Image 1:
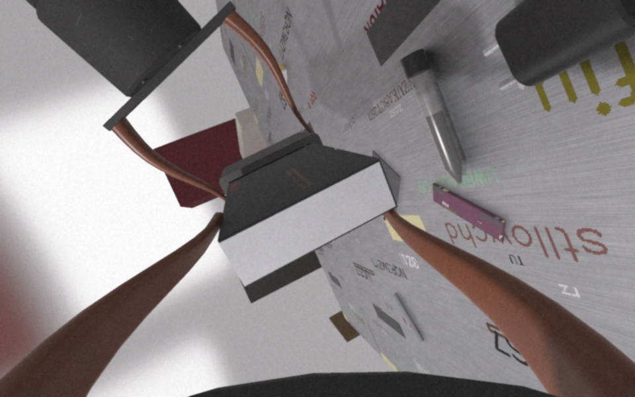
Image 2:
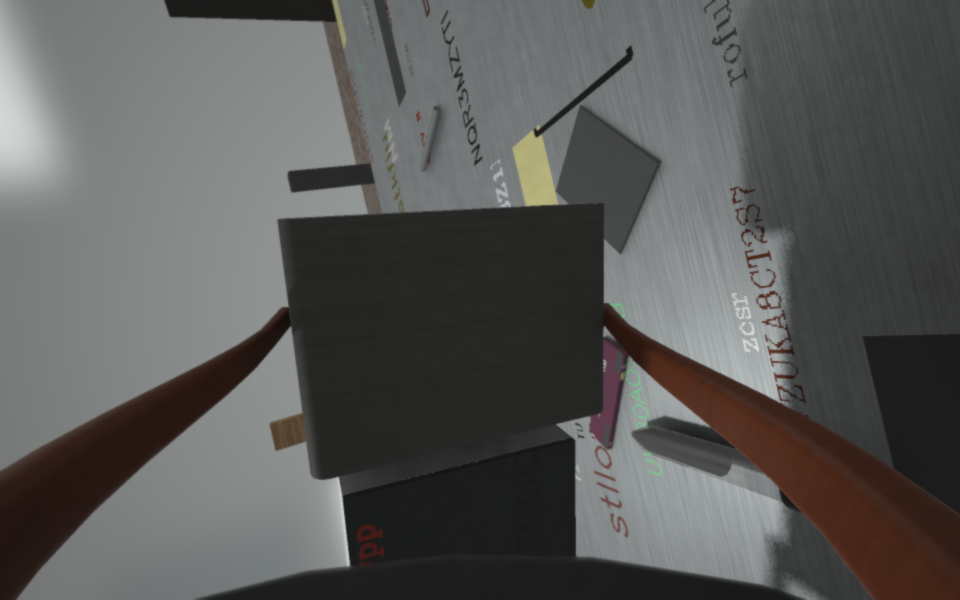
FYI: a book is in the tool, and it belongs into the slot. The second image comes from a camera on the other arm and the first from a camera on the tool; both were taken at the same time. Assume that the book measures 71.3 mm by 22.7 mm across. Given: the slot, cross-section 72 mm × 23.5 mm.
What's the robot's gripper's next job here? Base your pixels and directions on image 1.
It's lined up and straight, so push it straight in.
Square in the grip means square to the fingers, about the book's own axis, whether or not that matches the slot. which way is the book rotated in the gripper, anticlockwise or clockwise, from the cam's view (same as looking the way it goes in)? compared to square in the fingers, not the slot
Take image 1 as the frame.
anticlockwise
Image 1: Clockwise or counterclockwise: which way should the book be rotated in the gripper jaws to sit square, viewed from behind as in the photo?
Clockwise
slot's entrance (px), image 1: [277, 175]
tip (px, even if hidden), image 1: [278, 176]
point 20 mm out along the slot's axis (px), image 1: [280, 179]
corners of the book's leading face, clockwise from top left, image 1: [229, 184], [313, 143], [324, 168], [242, 209]
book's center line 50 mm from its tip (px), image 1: [287, 188]
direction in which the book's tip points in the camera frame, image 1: [-0.24, -0.22, 0.95]
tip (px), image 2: [457, 447]
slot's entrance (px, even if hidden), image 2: [455, 418]
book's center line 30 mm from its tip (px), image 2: [461, 532]
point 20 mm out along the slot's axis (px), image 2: [458, 477]
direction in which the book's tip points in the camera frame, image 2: [-0.04, -0.98, -0.20]
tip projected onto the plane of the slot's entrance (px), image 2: [455, 419]
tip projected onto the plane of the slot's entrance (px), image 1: [276, 174]
